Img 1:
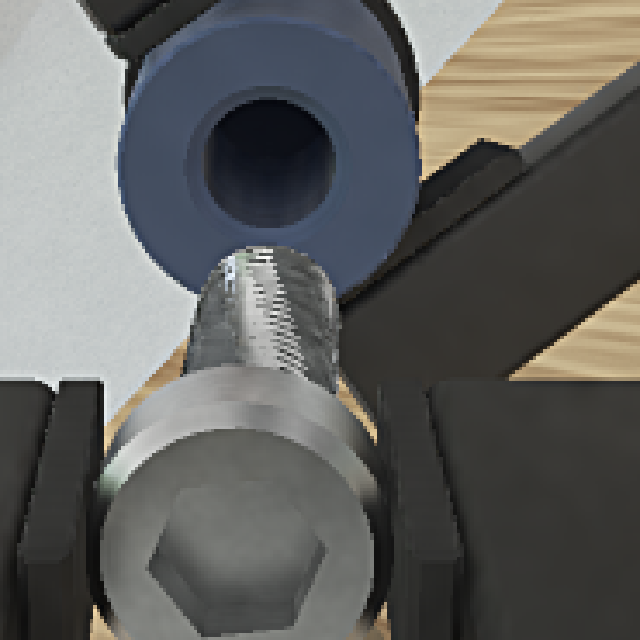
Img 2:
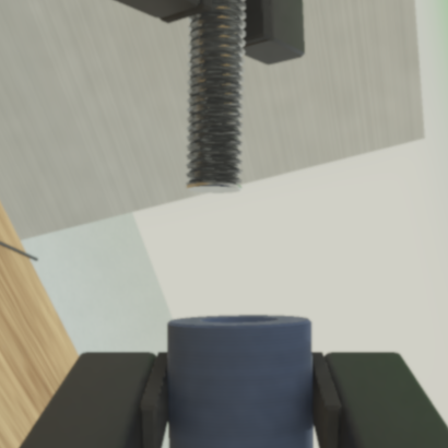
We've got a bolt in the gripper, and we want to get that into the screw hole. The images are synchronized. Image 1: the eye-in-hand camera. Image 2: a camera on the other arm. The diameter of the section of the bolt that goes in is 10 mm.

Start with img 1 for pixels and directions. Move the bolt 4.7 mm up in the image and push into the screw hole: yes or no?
Yes. It's already straight, so go ahead.
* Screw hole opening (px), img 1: (268, 167)
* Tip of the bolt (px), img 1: (268, 310)
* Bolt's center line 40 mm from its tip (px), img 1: (240, 533)
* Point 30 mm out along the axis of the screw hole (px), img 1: (264, 277)
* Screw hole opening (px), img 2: (239, 319)
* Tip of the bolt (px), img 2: (213, 189)
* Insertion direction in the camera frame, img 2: [0.01, 1.00, -0.01]
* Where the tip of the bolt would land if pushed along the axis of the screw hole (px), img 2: (215, 318)
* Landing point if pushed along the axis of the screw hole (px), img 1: (271, 225)
